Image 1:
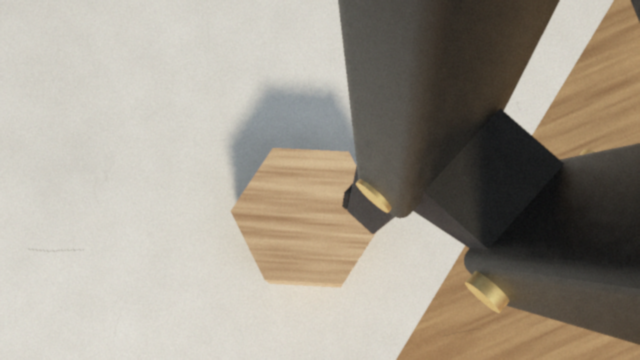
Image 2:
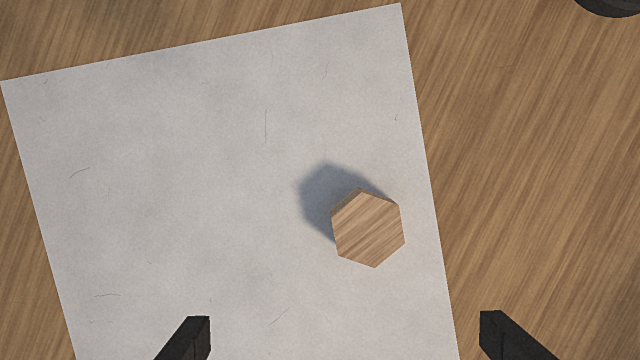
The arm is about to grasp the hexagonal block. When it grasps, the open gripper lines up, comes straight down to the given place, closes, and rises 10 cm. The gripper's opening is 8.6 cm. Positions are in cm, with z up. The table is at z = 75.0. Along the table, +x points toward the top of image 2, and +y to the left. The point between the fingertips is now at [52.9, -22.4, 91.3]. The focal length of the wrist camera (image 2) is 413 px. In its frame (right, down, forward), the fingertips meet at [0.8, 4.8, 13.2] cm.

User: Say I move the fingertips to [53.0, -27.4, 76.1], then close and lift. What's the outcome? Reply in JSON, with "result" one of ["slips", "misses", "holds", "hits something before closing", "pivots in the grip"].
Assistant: {"result": "hits something before closing"}

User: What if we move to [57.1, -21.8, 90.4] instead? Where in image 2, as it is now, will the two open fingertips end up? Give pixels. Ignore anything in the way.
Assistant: [195, 198] and [455, 194]

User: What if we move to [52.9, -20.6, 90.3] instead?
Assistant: [164, 319] and [415, 314]
